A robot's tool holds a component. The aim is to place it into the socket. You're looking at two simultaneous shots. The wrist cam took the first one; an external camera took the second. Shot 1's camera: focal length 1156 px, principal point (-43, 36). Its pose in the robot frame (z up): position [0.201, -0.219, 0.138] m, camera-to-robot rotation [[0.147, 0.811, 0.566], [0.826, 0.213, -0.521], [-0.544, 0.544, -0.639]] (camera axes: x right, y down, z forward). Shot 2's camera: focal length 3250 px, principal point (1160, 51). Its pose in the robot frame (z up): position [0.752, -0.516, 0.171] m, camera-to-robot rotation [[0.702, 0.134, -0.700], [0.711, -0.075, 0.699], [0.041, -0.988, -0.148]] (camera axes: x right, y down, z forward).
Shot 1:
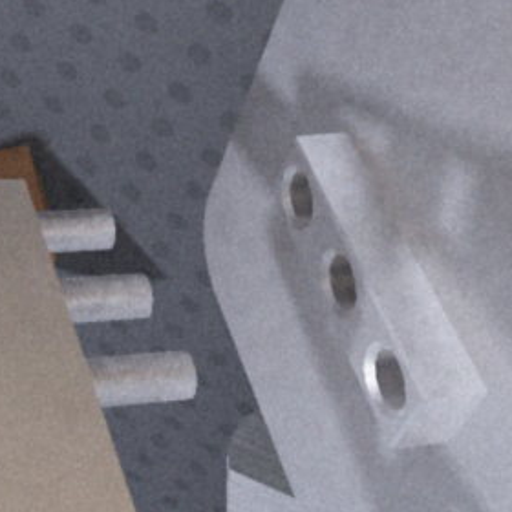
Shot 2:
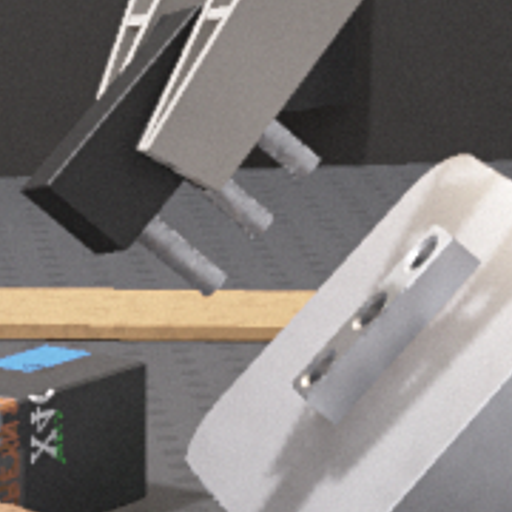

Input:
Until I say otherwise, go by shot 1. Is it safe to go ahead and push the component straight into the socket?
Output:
Not yet. Tilt the component's rear end 3° further from the camera, pivoting on its leading end. Twist it 16° clockwise, as seen from its rear end. Shift the component 0.9 mm toward the bottom of the picture and 0.6 mm nearer to the camera. Then slide it straight in.
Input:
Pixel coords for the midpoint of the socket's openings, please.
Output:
(337, 283)
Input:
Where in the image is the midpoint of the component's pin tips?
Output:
(143, 295)
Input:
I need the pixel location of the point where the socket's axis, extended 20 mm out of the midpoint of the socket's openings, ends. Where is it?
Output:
(168, 301)
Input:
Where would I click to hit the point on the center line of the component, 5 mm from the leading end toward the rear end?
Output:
(100, 298)
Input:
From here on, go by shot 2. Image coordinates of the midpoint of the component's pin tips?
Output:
(262, 227)
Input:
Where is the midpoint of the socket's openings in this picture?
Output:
(370, 309)
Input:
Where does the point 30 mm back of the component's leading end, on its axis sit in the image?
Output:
(117, 102)
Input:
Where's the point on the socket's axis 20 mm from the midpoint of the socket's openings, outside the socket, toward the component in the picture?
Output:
(278, 231)
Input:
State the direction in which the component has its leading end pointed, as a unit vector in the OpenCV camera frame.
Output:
[0.64, 0.66, 0.39]
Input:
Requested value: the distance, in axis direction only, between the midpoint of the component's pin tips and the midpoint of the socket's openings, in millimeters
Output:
22.5 mm
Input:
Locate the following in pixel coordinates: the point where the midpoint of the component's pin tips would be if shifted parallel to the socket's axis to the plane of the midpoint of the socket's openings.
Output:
(365, 314)
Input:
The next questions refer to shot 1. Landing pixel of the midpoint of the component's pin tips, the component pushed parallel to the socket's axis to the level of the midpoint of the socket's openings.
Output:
(333, 275)
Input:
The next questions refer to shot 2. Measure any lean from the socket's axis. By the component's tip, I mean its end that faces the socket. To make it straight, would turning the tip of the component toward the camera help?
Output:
No
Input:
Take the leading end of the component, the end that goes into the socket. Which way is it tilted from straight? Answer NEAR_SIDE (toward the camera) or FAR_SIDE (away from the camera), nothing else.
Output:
NEAR_SIDE
